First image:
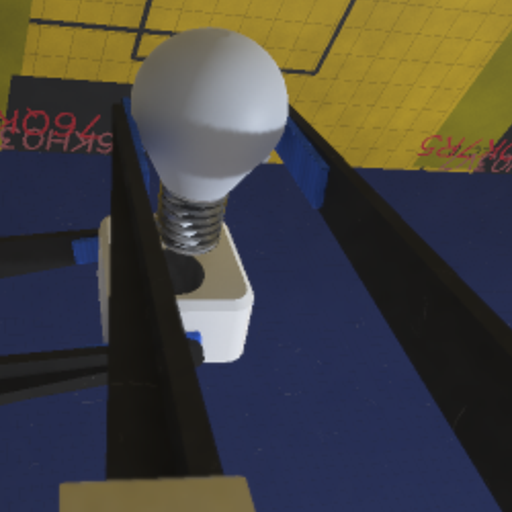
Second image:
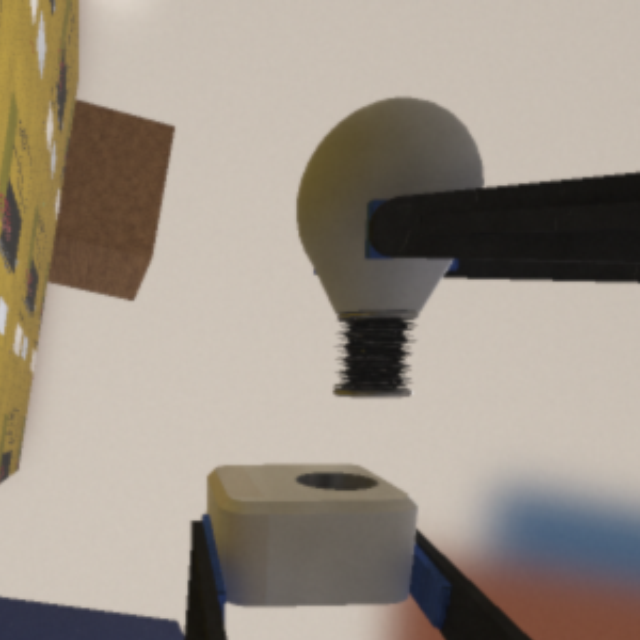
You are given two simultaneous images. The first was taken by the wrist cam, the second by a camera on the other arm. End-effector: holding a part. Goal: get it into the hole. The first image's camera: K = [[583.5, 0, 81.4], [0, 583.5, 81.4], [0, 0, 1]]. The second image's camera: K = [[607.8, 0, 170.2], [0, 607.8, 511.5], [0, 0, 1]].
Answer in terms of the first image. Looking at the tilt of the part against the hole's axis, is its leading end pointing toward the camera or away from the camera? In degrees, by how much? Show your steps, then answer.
Leading end at (186,234)
50 mm back along its center line: (215,55)
If it were straight, that would be at (209,55)
The difference has a component of 0.6 px away from the camera
At about 1.72 px/mm, that's 0.6 / 1.72 = 0.3 mm
Its tail end leans asin(0.3 / 50) = 0° that way
So: 0°
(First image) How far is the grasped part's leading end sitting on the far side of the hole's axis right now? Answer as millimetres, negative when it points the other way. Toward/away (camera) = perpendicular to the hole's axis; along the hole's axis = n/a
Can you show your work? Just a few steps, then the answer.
The first image: leading end at (186,234), hole at (172,270)
The second image: leading end at (371,395), hole at (336,480)
Let g be the gap along the axis, d the offset away from the first image's camera, and s the offset to the right in the first image
s ≈ 2.5 mm
In the first image it looks 9.4 mm out along the axis: 0.73 g + 0.68 d - 0.01 s = 9.4
In the second image it looks 6.1 mm across the axis (right is positive): -1.0 d - 0.03 s = 6.1
Solving: g = 18.7 mm, d = -6.2 mm
So: -6.2
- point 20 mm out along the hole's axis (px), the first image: (179,213)
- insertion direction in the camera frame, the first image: [-0.03, 0.90, 0.43]
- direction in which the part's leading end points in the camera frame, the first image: [-0.05, 0.90, 0.43]
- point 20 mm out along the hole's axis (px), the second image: (342,389)
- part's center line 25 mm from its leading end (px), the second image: (380,271)
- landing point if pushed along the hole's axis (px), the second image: (364,479)
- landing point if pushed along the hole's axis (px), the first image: (179,288)
